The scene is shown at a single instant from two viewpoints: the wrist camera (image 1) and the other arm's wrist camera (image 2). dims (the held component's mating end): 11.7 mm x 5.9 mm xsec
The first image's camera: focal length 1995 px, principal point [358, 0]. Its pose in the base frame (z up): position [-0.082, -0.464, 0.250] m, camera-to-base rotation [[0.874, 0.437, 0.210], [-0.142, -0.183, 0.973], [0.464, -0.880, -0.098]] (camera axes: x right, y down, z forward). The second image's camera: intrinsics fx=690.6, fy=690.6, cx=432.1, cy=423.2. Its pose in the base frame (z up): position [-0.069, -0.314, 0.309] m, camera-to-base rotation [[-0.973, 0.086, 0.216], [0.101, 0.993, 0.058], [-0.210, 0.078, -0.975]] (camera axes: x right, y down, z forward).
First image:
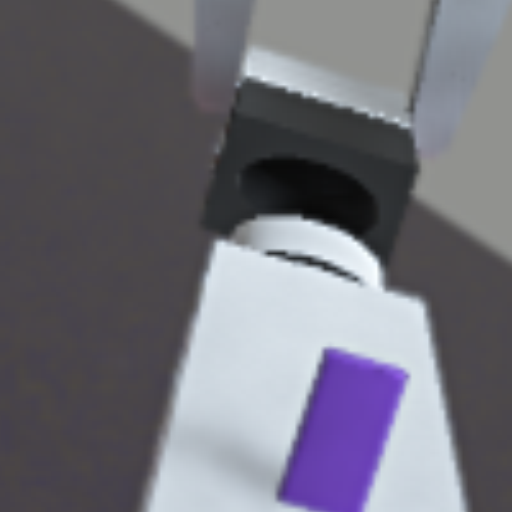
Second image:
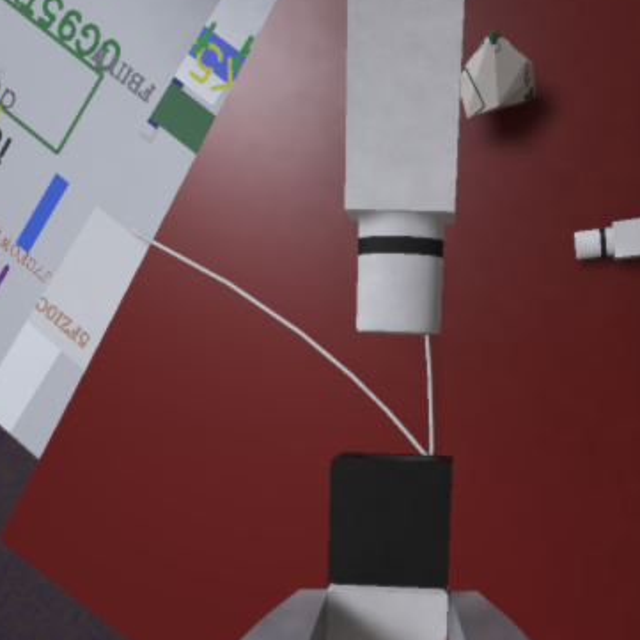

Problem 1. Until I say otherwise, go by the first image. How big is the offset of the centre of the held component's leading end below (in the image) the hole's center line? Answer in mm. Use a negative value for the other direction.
0
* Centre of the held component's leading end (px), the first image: [306, 257]
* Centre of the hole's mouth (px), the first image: [309, 198]
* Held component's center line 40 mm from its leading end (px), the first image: [298, 454]
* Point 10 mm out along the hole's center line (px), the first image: [308, 229]
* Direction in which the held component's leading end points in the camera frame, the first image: [-0.01, -0.15, 0.99]
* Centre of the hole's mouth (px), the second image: [394, 457]
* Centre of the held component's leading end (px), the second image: [398, 332]
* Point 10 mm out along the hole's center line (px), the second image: [396, 385]
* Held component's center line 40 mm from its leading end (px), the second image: [407, 34]
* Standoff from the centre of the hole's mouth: 17 mm
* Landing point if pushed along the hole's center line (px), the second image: [394, 457]
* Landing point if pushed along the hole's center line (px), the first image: [308, 200]
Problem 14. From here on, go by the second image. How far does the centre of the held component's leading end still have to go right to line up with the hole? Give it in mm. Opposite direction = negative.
0
